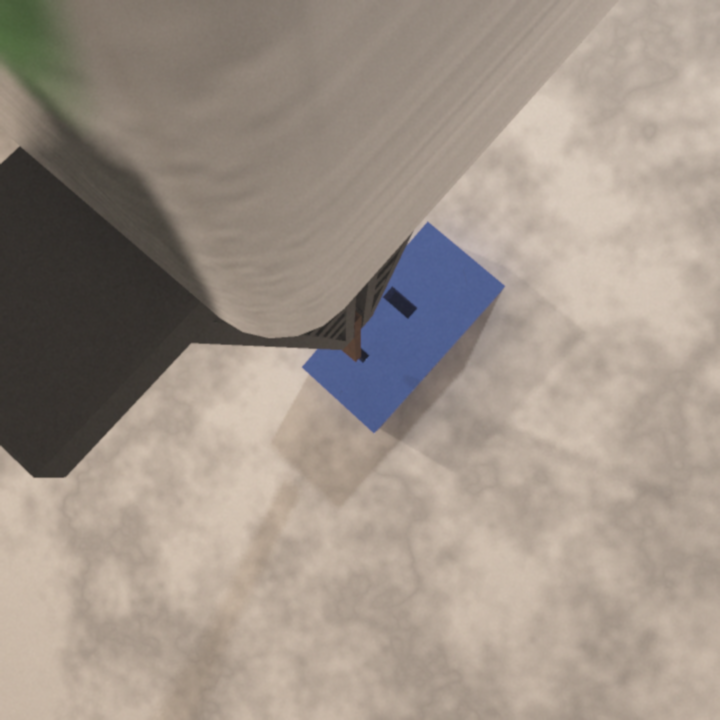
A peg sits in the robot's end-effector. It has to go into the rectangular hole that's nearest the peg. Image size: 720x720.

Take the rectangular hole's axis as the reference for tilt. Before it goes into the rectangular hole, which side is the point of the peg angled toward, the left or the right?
It's angled toward the left.
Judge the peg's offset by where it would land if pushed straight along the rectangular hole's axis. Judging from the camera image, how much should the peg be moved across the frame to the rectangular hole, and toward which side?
0.7 mm toward the right
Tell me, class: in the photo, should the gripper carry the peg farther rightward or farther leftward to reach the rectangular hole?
It should carry it farther rightward.
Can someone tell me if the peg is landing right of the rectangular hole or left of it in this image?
It's landing left of it.
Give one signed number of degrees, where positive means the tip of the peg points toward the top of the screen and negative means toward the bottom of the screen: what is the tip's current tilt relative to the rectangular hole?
-10.3
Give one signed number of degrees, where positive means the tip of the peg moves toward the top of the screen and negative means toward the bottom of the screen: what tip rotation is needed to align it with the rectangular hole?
10.3
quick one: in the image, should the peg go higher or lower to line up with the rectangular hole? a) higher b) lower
a
